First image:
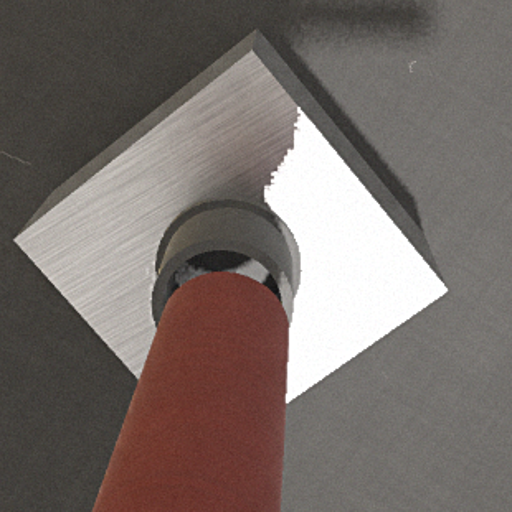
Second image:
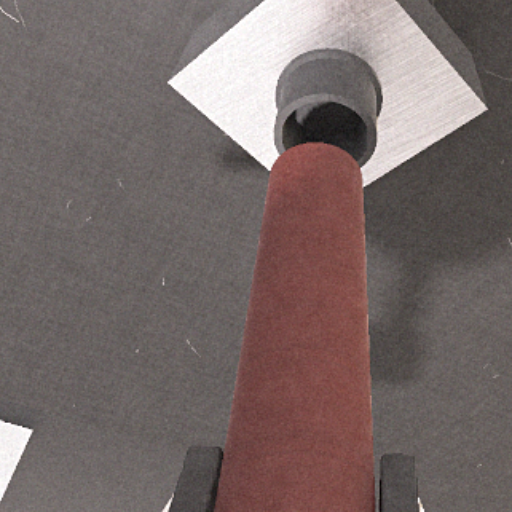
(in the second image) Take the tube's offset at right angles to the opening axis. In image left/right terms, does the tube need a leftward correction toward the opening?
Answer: No
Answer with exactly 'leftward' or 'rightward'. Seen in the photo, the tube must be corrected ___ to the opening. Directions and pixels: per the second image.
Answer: rightward
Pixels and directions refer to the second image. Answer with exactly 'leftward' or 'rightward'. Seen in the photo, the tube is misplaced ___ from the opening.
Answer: leftward
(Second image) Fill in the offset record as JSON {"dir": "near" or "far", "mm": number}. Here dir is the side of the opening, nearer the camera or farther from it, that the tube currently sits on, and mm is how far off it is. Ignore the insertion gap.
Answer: {"dir": "far", "mm": 3}
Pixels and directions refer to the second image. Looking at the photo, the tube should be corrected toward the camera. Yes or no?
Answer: Yes
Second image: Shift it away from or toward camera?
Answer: Toward
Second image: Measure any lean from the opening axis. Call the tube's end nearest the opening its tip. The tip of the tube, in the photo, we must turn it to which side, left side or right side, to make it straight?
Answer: right
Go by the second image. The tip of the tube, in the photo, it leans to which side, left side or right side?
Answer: left
